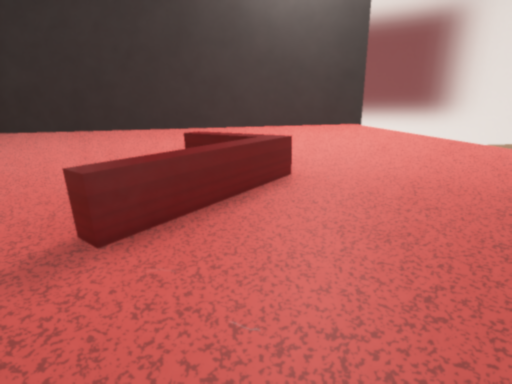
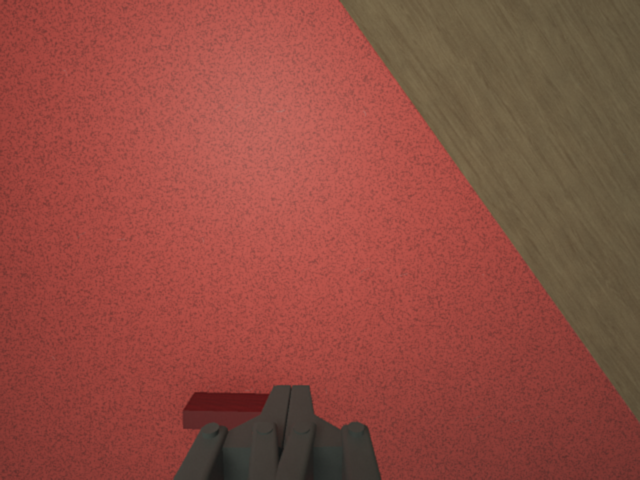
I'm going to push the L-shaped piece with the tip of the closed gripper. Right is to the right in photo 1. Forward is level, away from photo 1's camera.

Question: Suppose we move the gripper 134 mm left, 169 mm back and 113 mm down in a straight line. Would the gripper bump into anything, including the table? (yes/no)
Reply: no
